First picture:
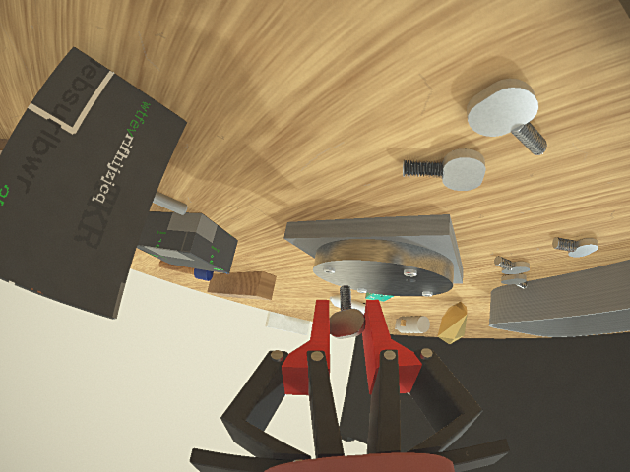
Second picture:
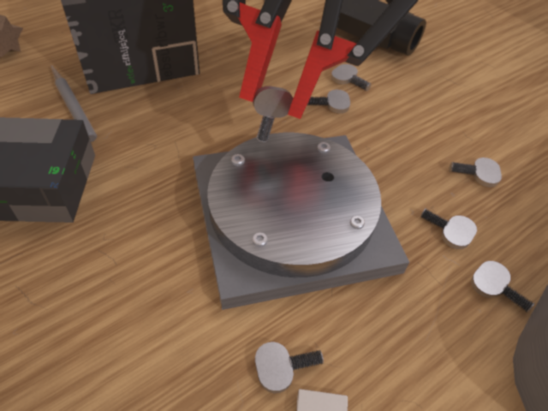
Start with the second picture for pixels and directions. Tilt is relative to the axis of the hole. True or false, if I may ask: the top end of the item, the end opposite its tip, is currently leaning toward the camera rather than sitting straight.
False

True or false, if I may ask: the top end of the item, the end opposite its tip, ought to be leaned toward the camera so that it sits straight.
True

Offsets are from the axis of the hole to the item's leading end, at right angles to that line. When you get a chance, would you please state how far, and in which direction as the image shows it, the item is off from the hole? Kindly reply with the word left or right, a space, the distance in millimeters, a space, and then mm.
left 34.4 mm

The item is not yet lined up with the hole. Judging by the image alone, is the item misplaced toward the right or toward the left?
Toward the left

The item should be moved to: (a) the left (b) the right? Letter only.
b

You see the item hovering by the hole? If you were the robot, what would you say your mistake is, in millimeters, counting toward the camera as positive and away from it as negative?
-10.3 mm

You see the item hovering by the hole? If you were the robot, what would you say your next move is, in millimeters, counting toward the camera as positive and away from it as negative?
+10.3 mm

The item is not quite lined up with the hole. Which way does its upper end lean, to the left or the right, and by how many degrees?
To the right, 12°

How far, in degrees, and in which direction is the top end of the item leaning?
12° to the right

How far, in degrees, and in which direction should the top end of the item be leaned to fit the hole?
12° to the left
